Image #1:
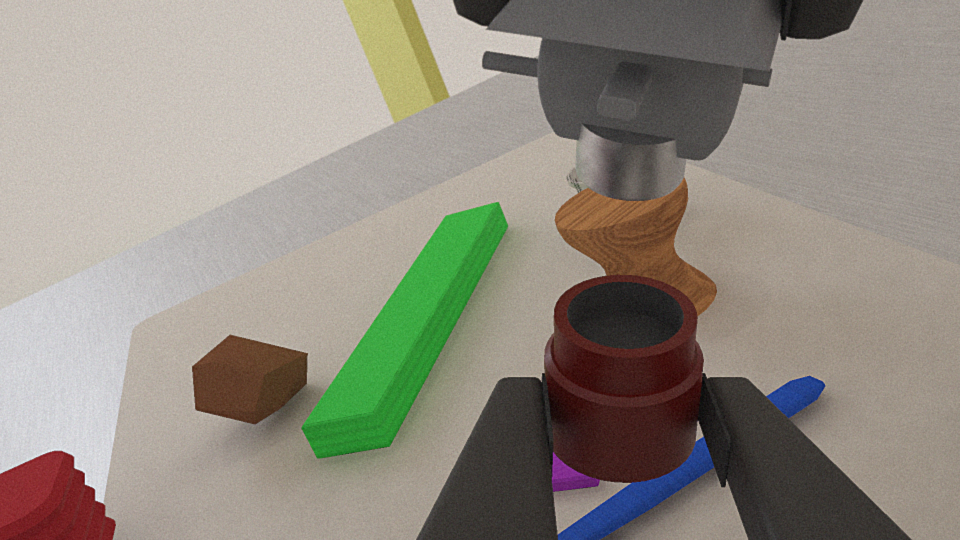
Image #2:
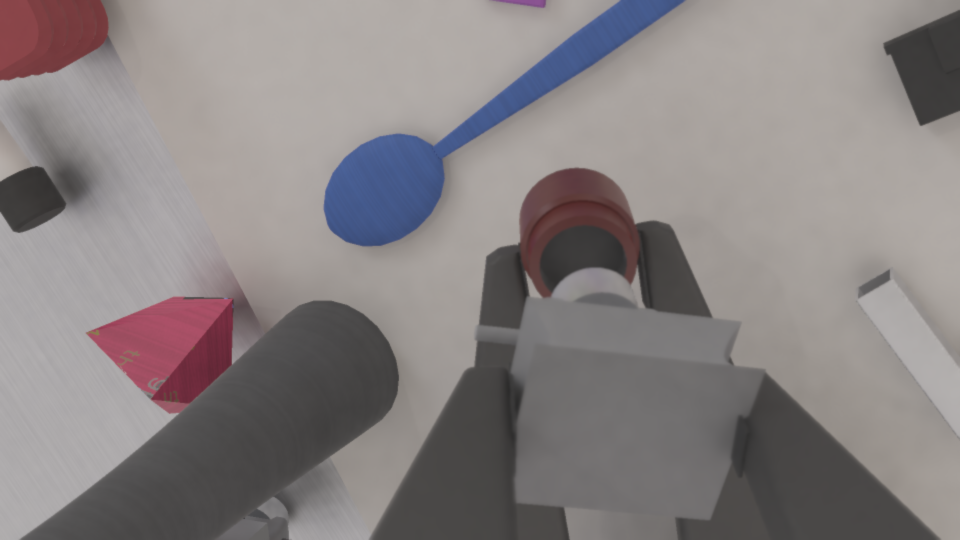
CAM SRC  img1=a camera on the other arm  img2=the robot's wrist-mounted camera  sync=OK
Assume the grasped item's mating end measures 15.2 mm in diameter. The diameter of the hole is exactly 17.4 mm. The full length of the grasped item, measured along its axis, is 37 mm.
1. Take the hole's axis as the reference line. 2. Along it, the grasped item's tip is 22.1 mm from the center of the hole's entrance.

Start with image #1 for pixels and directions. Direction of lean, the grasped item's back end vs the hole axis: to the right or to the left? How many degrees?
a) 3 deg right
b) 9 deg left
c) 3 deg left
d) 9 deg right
a
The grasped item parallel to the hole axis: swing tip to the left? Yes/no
No
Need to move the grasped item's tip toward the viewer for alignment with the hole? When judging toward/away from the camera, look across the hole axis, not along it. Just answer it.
Yes
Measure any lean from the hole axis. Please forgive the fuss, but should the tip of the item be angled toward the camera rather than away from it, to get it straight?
Yes
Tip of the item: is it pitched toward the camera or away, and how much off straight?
Away, 4°
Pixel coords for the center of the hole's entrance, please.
[625, 313]
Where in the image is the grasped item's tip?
[628, 172]
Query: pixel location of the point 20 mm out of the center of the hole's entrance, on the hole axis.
[630, 196]
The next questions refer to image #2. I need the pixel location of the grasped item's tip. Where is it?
[591, 303]
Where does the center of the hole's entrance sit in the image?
[583, 265]
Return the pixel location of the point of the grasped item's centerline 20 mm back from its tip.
[609, 368]
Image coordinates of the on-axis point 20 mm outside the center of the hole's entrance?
[592, 312]
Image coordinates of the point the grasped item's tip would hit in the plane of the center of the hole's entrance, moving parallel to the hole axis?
[581, 251]
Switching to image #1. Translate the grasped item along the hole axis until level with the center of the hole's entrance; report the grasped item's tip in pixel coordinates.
[623, 302]
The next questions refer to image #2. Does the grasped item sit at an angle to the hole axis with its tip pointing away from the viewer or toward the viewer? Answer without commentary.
Toward
